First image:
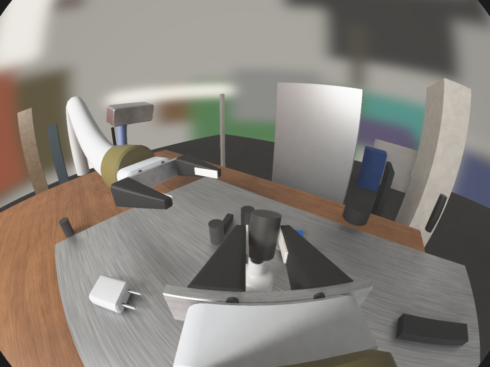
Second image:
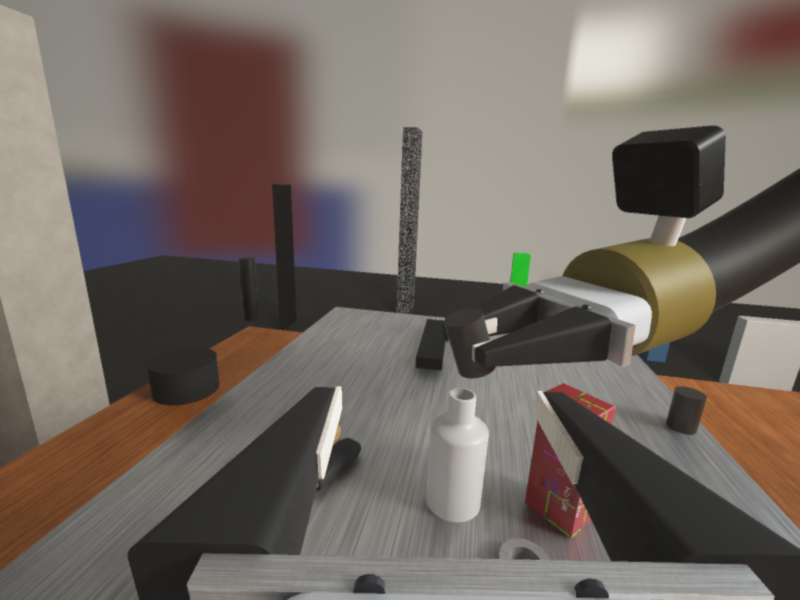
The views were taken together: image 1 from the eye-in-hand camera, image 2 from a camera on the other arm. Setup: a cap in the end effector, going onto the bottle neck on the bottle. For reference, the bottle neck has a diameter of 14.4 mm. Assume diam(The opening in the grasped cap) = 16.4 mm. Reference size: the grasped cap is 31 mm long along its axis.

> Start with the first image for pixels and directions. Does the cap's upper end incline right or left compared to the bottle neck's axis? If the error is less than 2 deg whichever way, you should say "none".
Right
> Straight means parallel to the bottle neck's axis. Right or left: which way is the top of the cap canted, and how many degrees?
Right, 4 degrees
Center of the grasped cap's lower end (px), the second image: [477, 368]
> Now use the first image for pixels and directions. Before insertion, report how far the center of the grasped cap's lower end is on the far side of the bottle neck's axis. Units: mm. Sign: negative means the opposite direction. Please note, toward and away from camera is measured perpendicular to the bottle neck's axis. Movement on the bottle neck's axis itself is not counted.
-8.0
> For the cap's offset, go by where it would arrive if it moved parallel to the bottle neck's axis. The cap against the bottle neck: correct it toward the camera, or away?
away
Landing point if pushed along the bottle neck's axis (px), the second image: [474, 391]
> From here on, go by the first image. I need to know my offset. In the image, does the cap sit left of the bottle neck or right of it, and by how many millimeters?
Right of it, 1.2 mm
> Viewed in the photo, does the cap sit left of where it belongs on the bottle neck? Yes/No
No
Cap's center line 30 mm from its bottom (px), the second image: [463, 318]
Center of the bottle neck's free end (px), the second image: [462, 394]
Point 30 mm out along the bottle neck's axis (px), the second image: [467, 341]
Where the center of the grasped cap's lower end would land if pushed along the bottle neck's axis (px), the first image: [258, 266]
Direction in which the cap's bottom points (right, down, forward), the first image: [-0.12, 0.99, 0.11]
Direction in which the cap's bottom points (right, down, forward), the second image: [0.30, 0.90, 0.31]
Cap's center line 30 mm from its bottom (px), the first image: [266, 214]
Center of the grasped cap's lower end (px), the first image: [260, 254]
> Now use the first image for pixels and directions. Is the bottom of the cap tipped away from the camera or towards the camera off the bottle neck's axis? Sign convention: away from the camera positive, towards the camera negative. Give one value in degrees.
-19
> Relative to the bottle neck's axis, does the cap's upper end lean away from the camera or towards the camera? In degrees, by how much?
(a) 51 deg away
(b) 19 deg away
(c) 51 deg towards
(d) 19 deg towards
b
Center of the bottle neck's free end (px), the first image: [257, 258]
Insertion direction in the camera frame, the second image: [-0.04, 0.96, 0.28]
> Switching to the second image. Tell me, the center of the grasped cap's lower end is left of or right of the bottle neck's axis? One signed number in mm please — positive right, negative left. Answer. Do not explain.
6.3
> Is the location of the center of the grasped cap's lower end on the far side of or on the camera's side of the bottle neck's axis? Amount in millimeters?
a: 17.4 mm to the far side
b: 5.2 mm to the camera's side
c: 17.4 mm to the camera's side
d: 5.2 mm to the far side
d
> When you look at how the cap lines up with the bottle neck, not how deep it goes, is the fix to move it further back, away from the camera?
No
